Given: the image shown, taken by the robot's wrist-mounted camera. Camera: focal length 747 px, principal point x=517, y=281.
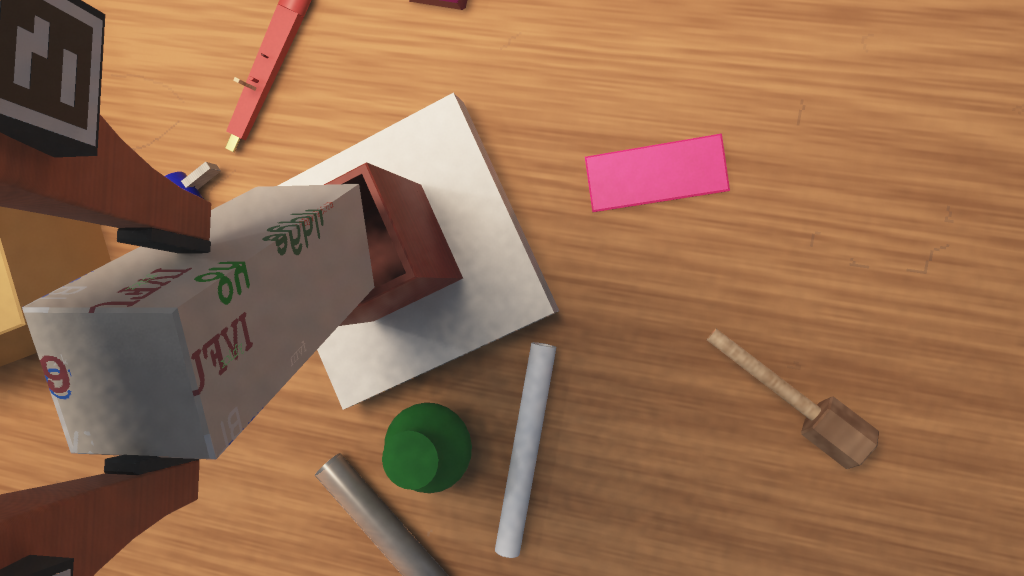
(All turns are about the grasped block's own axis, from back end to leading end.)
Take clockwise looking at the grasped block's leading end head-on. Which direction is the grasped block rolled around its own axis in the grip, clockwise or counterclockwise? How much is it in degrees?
0.1 deg clockwise

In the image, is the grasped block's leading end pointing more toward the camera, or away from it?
Away

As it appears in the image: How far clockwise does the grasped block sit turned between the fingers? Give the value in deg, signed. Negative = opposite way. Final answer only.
-0.1
